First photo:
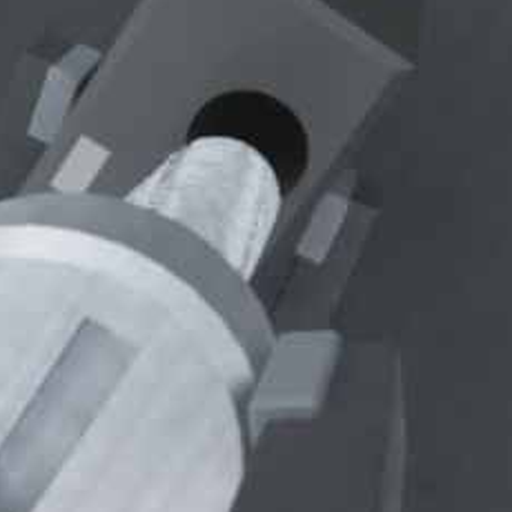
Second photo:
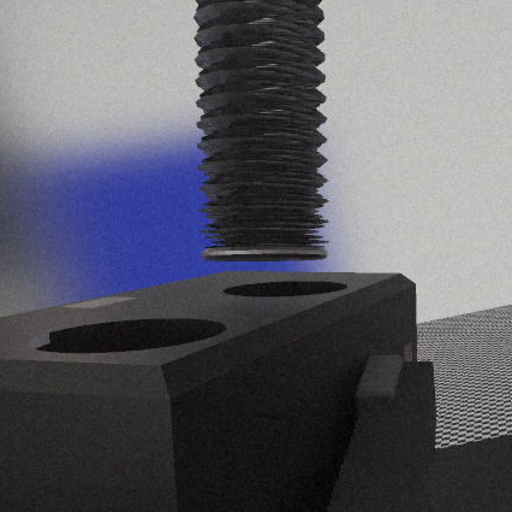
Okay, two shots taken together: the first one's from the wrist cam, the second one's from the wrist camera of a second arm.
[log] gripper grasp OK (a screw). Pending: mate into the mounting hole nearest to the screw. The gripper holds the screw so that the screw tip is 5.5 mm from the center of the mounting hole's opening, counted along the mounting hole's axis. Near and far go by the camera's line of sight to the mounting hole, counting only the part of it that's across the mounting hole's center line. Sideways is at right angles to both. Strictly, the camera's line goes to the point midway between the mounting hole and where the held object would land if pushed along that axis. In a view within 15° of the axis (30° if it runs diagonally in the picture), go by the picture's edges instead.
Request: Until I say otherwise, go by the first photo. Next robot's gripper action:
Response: Swing the screw's rear end 7° farther from the camera, pivoting on its tip. Move the screw 7.4 mm closer to the camera. Then guide it straight in.
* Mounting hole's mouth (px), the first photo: (247,149)
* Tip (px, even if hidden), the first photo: (219,194)
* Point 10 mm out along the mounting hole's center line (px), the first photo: (238,165)
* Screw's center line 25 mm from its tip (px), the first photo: (197,226)
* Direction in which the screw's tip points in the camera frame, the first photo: [-0.10, -0.21, 0.97]
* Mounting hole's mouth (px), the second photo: (286,288)
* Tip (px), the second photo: (266,259)
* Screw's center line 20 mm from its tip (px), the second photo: (263,132)
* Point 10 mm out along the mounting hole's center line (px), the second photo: (284,229)
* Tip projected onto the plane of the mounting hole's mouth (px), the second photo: (267,294)
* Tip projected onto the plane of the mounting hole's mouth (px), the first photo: (225,184)
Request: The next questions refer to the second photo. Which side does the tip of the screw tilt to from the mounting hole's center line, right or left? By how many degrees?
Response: 1° left
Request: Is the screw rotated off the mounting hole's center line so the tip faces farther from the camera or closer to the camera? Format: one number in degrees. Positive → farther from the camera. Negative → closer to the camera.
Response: -7
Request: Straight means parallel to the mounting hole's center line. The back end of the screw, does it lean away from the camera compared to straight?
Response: Yes
